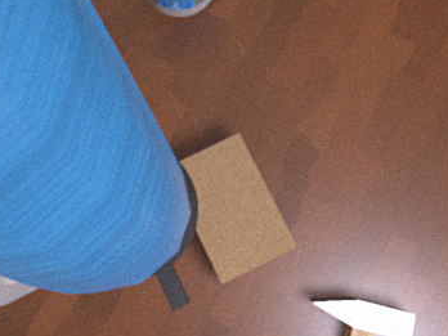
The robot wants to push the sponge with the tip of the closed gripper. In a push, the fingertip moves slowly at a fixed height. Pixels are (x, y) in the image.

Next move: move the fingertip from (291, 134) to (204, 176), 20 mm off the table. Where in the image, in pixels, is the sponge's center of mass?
(229, 207)

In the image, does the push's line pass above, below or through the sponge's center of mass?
Above it

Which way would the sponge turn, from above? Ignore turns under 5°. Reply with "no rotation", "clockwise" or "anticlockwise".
anticlockwise
